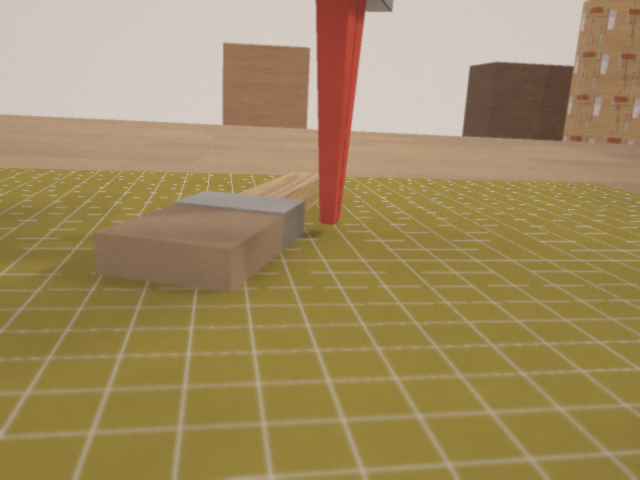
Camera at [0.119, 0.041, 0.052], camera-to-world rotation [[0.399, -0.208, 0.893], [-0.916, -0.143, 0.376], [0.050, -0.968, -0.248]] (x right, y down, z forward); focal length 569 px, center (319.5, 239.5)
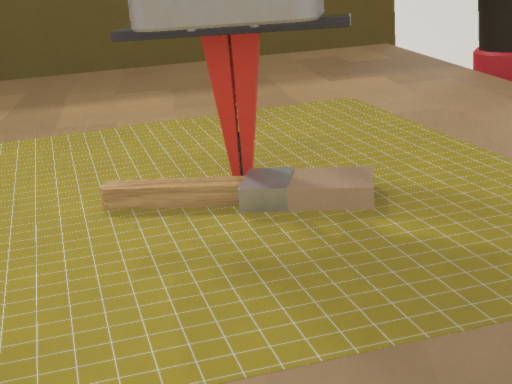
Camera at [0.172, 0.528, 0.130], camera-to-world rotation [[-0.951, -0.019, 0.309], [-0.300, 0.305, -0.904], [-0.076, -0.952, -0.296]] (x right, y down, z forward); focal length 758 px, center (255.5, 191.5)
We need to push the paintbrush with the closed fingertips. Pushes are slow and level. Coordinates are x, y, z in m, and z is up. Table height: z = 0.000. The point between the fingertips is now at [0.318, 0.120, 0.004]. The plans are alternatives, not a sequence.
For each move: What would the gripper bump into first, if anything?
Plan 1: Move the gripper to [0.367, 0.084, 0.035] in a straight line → Nothing
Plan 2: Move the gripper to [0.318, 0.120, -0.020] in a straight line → The table
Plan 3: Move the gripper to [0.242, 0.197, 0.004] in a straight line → The paintbrush
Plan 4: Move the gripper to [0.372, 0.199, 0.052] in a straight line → Nothing
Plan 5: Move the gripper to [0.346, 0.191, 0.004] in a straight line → The paintbrush
